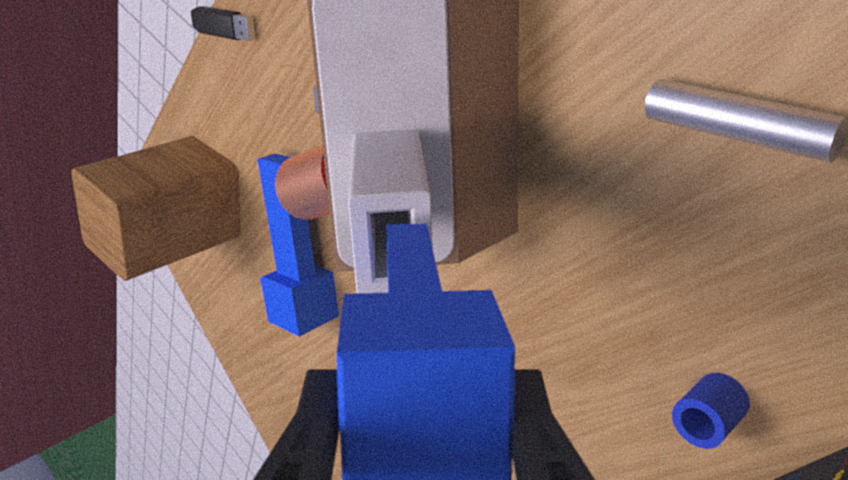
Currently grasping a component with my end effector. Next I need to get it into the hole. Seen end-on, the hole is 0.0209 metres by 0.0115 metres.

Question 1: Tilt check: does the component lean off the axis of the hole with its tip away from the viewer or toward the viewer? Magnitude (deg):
9° away
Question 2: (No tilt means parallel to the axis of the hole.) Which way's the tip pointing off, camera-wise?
Away from the camera.
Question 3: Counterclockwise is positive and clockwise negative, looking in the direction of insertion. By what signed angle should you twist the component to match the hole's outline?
+3°
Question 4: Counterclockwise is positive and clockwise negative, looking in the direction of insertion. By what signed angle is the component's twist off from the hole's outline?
-3°
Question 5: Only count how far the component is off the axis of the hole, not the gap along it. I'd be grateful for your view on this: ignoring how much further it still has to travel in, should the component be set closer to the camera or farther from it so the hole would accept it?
closer
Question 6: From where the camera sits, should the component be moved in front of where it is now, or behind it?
in front
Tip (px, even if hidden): [407, 258]
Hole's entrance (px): [392, 246]
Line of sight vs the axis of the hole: 25°
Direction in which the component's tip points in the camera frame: [-0.06, -0.28, 0.96]
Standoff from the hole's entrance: 3 mm
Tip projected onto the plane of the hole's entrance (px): [406, 254]
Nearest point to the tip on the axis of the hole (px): [392, 250]
